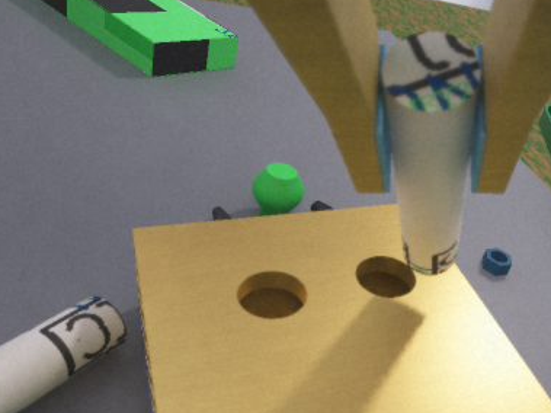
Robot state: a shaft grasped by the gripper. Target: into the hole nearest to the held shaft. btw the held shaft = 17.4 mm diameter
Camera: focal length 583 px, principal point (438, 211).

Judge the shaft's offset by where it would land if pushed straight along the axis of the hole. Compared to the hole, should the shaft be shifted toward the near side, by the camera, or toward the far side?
Toward the near side, 2 mm.

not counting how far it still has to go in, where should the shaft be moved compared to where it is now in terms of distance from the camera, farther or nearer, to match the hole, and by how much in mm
nearer, 2 mm

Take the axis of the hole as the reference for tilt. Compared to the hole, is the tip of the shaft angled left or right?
Right.

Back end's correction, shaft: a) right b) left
a

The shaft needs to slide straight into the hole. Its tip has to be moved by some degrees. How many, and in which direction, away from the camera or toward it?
33 degrees, toward the camera.

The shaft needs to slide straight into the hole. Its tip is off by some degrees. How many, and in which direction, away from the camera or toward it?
33 degrees, away from the camera.

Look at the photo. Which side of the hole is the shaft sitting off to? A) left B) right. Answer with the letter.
B

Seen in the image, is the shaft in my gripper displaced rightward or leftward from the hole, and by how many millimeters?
Rightward, 12 mm
